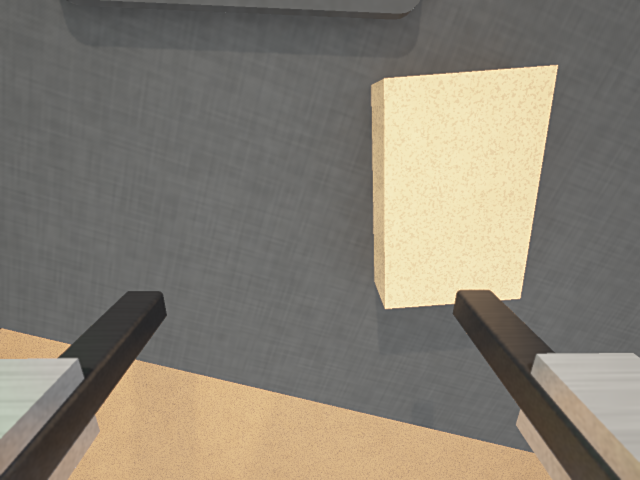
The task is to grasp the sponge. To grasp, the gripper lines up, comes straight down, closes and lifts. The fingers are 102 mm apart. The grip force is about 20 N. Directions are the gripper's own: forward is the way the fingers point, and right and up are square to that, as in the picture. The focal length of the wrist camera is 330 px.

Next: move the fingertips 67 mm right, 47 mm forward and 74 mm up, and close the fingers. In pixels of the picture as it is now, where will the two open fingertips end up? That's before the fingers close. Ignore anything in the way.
[350, 86] and [593, 89]

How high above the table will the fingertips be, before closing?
17 mm

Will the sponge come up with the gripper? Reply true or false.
true
